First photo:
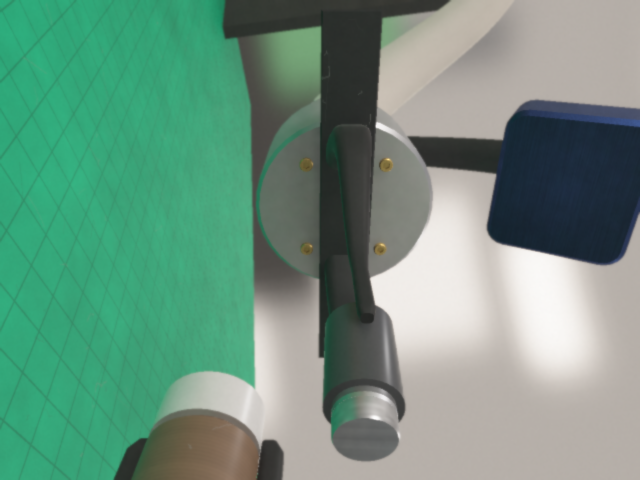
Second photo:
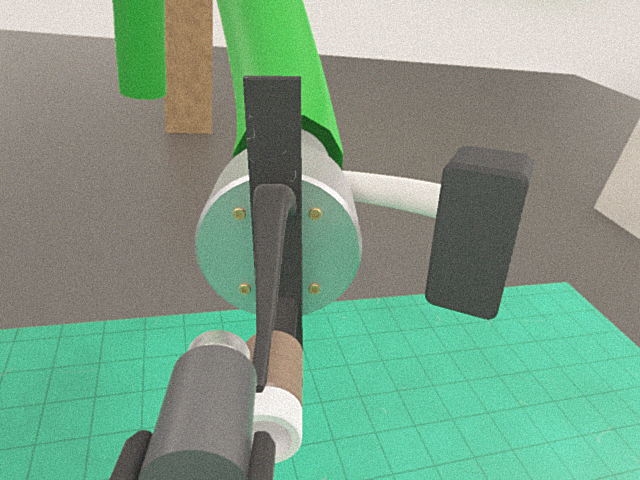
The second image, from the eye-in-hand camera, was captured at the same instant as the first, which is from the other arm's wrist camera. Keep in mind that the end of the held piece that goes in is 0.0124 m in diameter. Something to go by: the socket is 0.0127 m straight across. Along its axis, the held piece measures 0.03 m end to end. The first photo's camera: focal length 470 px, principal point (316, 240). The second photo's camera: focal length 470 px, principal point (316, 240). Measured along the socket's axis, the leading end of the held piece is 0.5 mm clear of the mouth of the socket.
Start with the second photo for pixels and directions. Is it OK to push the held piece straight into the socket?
Not yet. Swing the held piece's tail end 2° left and 2° away from the camera, pivoting on its leading end. Move the held piece 12.5 mm right and 24.2 mm away from the camera. Then slide it straight in.
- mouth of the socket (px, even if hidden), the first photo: (214, 408)
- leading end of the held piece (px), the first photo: (365, 440)
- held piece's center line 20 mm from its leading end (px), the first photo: (360, 360)
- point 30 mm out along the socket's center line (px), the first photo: (241, 305)
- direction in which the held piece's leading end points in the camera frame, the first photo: [-0.04, 0.50, -0.87]
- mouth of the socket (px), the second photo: (264, 440)
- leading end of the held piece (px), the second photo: (219, 353)
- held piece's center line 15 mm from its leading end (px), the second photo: (208, 409)
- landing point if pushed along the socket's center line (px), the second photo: (219, 352)
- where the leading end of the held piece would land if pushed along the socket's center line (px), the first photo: (365, 442)
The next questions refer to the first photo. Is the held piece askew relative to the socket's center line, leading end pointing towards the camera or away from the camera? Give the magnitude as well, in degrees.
3° away
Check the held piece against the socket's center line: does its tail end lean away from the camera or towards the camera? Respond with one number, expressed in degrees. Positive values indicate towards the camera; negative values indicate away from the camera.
3
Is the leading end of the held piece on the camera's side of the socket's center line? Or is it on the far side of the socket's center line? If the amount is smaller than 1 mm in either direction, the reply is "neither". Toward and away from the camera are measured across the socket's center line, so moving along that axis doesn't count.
far side
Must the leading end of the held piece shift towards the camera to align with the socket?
yes
